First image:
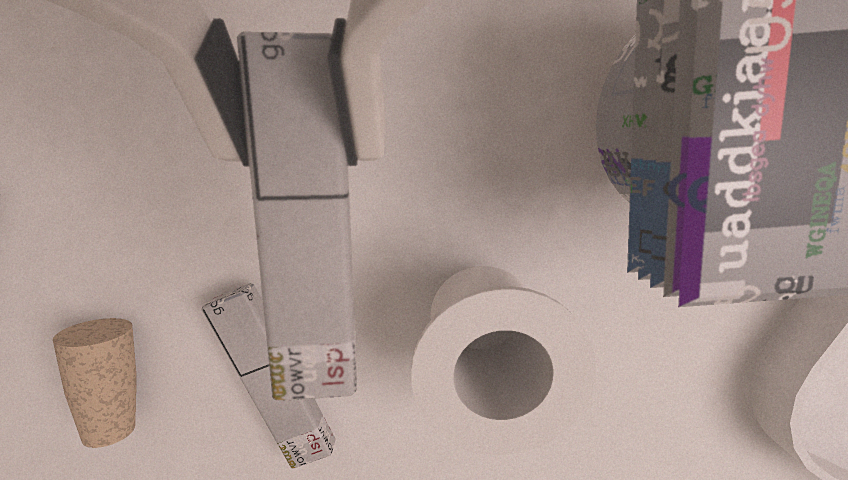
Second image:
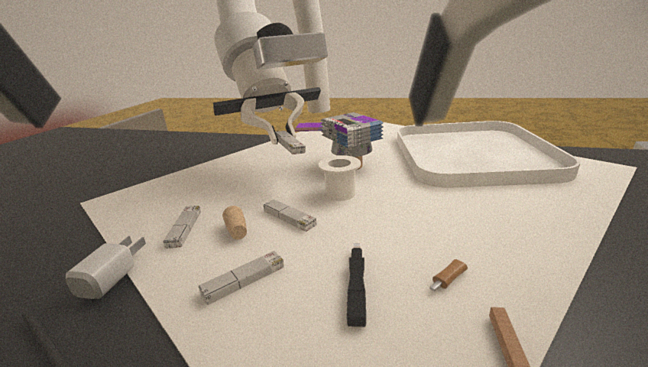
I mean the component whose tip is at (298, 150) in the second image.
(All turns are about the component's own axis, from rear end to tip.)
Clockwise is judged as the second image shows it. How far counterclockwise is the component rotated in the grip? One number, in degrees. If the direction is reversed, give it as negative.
-6.4
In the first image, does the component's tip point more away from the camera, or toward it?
Away
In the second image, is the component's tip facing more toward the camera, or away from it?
Toward
